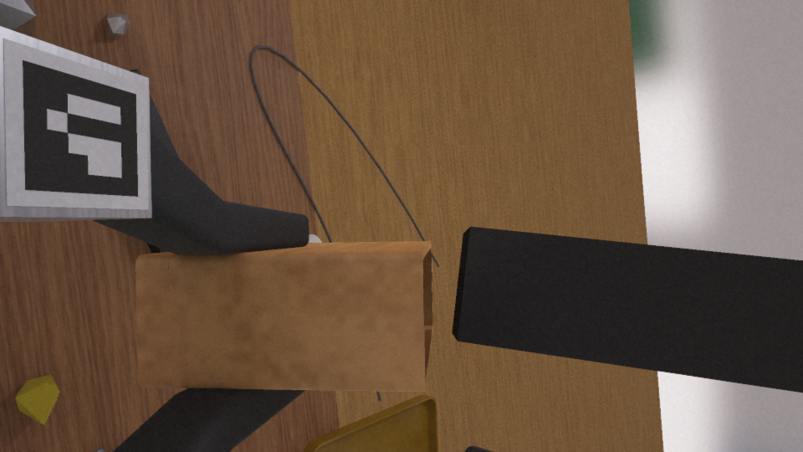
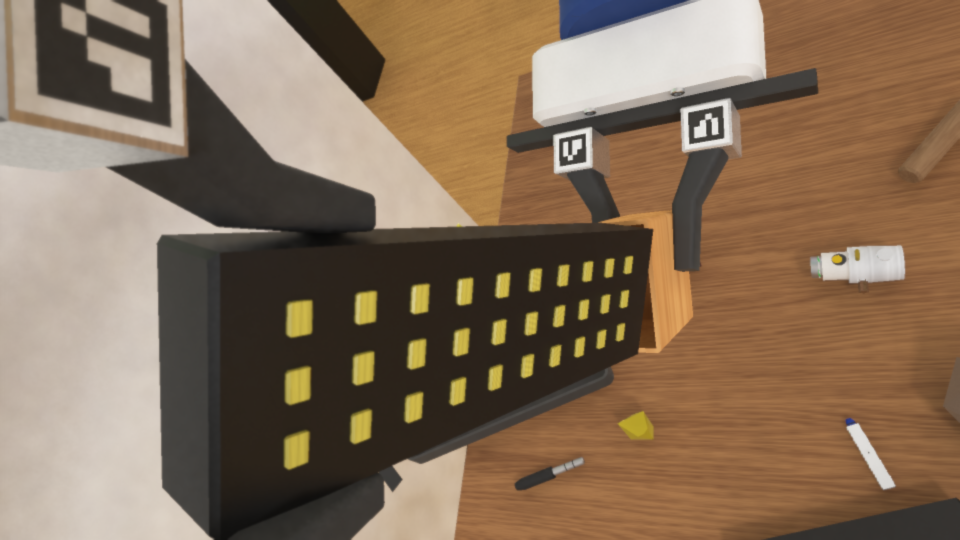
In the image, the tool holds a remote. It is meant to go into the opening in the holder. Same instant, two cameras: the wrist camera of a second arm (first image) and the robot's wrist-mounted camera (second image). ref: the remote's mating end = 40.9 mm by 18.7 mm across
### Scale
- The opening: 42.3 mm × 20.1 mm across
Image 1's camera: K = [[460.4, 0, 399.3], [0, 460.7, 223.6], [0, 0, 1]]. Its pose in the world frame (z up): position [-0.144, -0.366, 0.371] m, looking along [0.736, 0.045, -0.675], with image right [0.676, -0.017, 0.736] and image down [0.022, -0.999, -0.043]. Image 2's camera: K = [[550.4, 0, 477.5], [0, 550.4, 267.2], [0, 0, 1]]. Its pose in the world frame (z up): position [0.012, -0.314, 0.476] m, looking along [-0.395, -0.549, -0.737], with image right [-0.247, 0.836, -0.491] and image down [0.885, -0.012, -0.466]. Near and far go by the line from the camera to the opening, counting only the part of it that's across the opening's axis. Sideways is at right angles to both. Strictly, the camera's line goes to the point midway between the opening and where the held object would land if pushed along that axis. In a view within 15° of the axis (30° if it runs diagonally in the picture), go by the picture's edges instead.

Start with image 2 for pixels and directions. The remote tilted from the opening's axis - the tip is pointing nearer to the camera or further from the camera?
Nearer
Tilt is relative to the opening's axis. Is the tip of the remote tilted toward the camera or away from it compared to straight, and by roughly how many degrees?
Toward the camera, 4°
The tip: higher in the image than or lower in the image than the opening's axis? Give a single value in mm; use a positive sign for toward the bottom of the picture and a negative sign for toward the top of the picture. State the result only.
0
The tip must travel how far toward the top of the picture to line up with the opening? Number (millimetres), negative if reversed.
0
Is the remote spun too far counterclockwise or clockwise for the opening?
Clockwise
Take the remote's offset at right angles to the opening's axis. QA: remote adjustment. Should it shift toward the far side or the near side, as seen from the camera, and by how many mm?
Far side, 3 mm
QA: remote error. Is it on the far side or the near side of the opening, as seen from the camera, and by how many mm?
Near side, 3 mm
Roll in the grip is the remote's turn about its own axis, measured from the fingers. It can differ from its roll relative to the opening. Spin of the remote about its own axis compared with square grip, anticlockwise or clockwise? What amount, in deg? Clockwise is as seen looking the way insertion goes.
Clockwise, 10°
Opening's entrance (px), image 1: (428, 299)
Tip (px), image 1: (461, 289)
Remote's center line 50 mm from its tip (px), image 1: (732, 324)
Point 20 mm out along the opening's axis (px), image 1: (526, 299)
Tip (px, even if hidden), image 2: (620, 287)
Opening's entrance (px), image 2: (620, 288)
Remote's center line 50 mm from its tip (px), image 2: (534, 306)
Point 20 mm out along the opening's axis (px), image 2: (600, 299)
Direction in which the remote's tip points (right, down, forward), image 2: [0.65, -0.08, 0.76]
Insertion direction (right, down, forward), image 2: [0.54, -0.16, 0.83]
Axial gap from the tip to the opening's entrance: 7 mm
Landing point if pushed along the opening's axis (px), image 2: (626, 283)
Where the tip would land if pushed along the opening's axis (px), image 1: (428, 289)
